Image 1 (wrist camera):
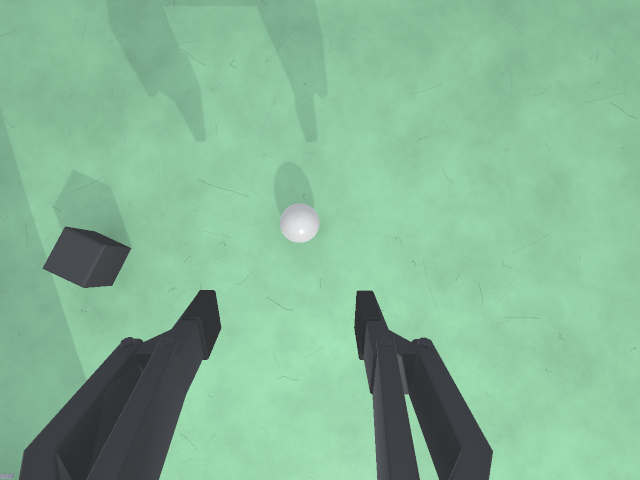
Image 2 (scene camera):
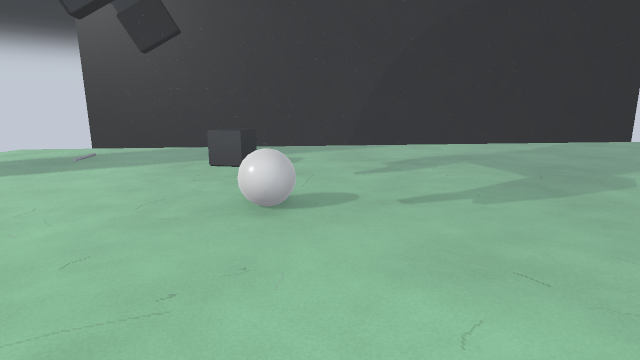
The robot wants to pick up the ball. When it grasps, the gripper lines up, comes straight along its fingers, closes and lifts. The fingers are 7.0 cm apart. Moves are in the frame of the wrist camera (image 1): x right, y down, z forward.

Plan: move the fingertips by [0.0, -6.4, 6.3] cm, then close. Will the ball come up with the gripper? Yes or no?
No

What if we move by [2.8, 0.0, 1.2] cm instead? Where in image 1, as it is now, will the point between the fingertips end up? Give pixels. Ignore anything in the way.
[340, 304]

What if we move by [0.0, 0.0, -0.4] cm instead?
[286, 311]

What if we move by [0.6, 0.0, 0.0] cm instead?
[299, 309]

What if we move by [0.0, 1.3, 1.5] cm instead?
[289, 327]

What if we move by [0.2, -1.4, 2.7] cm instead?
[295, 276]

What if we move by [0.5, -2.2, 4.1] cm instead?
[301, 262]

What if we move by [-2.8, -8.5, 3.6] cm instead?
[249, 162]
